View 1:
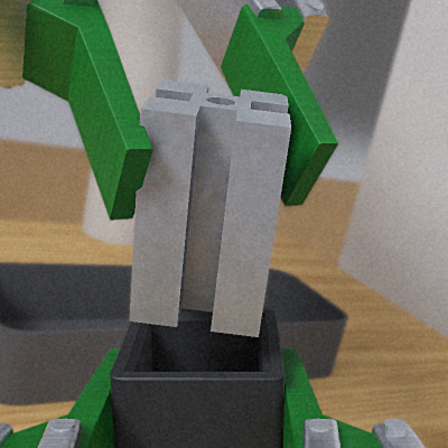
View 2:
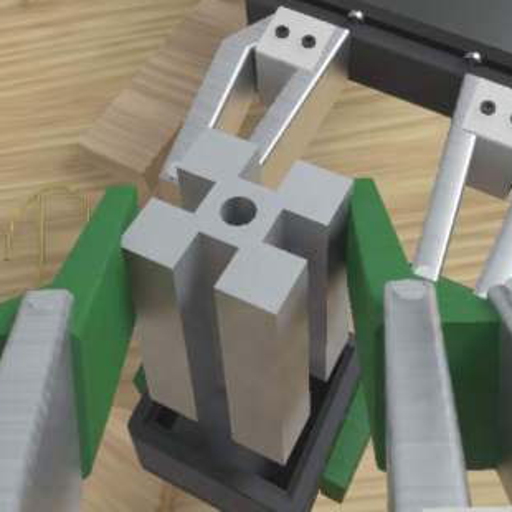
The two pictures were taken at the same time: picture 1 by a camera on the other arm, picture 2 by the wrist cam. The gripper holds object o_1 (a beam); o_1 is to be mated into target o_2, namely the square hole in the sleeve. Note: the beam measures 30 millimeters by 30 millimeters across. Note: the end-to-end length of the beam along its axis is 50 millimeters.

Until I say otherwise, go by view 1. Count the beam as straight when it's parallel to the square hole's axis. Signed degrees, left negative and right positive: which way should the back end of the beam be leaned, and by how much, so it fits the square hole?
-6°
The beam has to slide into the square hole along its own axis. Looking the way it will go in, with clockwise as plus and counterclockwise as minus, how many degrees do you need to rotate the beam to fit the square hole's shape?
-2°
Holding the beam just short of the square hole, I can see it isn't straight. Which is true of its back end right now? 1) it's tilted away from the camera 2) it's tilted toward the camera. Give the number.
2
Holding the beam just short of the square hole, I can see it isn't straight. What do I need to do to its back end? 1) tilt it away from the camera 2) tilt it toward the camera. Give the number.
1
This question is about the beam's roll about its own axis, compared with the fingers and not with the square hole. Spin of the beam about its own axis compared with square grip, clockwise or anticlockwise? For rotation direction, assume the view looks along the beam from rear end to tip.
Clockwise
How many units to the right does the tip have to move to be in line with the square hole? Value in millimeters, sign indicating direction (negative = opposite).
0.2
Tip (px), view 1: (200, 296)
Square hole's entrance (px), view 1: (201, 339)
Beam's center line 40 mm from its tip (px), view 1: (216, 143)
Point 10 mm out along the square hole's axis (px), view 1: (201, 302)
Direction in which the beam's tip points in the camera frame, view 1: [-0.12, 0.90, 0.42]
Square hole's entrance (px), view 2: (251, 384)
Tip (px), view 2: (251, 366)
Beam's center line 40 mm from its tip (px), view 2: (241, 246)
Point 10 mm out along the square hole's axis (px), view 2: (251, 368)
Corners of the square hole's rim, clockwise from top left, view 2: (221, 294), (344, 352), (286, 488), (154, 419)
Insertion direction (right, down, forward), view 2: [0.00, 0.65, 0.76]
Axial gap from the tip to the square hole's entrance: 11.7 mm
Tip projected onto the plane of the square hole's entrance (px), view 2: (252, 386)
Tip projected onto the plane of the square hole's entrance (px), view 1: (200, 338)
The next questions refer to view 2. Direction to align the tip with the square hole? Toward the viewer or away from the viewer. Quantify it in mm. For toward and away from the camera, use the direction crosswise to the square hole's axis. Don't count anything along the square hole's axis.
Away, 0.3 mm
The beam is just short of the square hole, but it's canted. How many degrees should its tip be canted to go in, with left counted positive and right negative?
+2°
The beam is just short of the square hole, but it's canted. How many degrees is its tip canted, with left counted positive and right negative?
-2°
